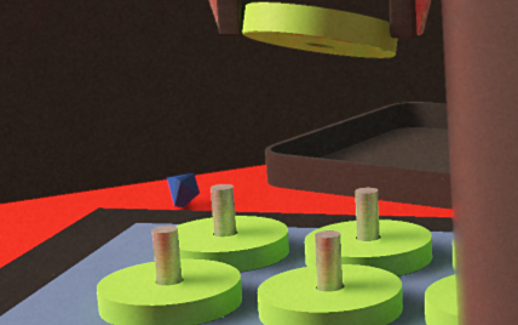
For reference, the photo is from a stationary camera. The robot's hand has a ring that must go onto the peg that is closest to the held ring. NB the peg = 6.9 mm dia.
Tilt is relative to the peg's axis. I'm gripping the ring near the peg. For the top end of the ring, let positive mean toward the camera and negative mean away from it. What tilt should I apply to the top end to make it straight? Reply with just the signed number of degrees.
13
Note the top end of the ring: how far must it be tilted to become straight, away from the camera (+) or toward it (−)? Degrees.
-13°
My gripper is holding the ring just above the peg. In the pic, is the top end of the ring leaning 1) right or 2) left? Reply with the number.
1
